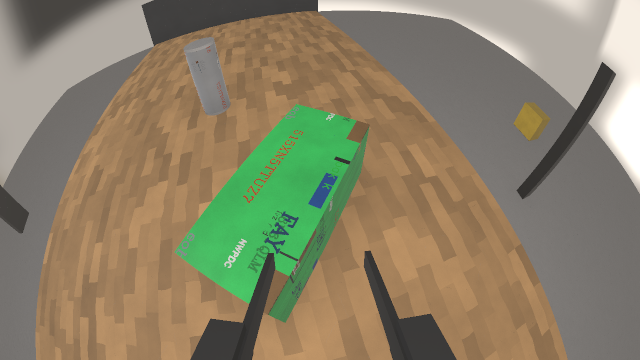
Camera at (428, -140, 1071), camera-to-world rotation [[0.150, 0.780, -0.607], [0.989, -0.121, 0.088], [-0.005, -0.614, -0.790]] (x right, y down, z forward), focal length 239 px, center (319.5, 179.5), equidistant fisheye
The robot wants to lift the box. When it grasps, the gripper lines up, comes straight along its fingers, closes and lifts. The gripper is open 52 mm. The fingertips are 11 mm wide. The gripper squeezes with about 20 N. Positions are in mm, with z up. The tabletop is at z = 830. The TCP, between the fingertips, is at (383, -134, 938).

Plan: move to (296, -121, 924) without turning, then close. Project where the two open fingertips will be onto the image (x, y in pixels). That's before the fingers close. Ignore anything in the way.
(288, 162) and (351, 161)

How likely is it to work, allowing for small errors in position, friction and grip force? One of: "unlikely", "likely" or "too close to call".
unlikely
